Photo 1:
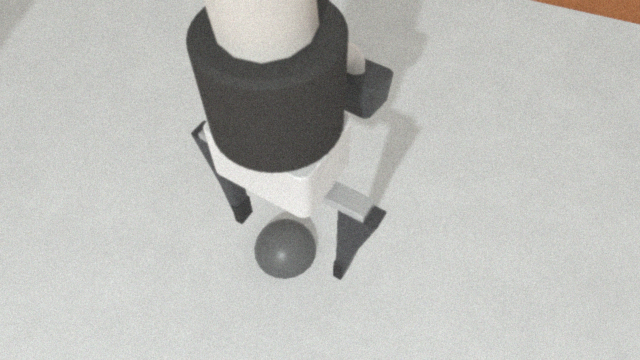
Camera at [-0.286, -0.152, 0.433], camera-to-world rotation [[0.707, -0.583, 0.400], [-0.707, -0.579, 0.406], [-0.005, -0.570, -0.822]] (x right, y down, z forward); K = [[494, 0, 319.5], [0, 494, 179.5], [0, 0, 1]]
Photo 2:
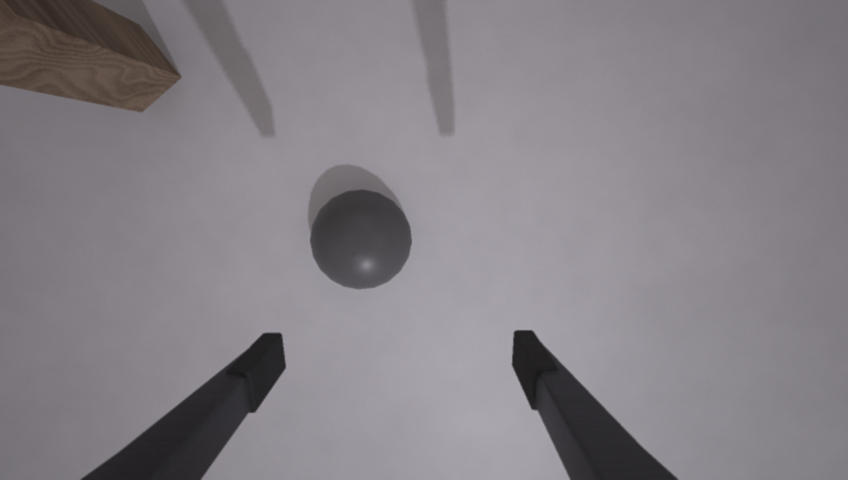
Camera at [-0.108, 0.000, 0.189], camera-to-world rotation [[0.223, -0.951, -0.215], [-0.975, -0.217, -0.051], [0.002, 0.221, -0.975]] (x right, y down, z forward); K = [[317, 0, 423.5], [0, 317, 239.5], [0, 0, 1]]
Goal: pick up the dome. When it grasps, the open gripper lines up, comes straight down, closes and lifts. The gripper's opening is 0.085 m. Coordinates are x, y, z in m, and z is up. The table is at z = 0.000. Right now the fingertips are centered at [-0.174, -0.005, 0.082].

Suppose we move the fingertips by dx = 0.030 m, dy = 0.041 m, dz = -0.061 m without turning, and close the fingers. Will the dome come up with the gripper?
No.

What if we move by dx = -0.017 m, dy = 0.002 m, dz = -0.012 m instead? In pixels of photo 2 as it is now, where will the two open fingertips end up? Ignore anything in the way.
[286, 368] and [488, 366]

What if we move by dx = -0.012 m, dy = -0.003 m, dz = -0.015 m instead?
[303, 357] and [502, 355]

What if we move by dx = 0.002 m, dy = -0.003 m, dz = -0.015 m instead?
[307, 328] and [510, 326]
